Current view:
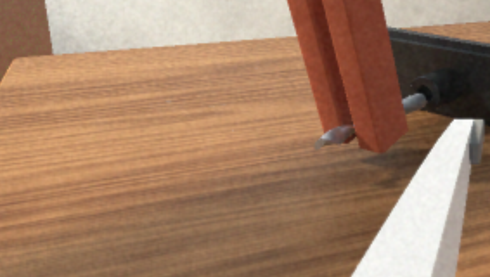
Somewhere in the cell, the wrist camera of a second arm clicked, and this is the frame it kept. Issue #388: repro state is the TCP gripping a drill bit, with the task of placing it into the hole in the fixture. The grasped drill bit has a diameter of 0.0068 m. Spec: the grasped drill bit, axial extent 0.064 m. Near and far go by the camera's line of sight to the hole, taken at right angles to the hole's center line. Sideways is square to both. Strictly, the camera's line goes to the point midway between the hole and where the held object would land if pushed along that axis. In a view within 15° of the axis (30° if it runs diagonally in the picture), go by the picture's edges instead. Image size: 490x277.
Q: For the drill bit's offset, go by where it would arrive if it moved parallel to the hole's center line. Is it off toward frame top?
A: No

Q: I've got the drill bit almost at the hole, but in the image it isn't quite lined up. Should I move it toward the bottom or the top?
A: top

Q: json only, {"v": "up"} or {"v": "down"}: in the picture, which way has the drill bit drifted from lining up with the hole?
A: {"v": "down"}
